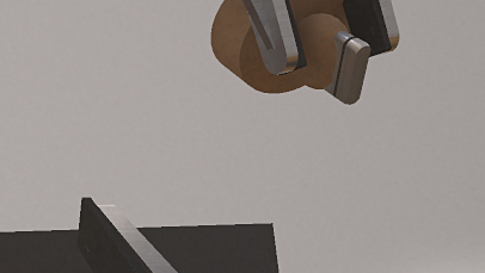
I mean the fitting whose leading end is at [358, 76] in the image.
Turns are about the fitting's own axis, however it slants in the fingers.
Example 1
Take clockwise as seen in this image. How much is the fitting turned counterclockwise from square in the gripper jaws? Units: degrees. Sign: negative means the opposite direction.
6.7
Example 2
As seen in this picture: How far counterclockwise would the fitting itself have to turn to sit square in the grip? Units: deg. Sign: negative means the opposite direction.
-6.7
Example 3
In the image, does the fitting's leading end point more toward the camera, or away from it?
toward
